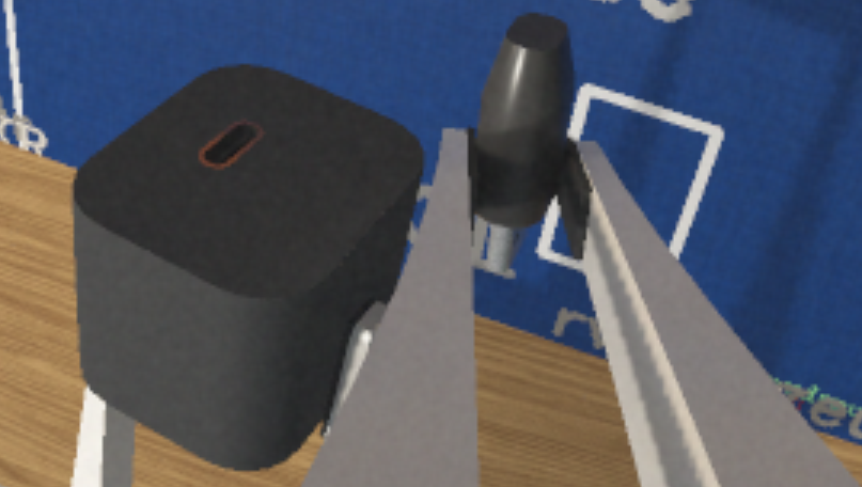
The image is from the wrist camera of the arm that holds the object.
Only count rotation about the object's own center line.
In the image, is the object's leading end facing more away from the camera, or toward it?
away

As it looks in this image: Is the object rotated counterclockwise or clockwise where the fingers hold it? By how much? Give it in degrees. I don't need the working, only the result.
clockwise, 18°

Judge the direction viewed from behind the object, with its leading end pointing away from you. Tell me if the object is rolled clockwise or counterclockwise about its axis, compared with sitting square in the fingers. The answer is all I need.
clockwise

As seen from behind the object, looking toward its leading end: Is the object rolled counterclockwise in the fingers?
no
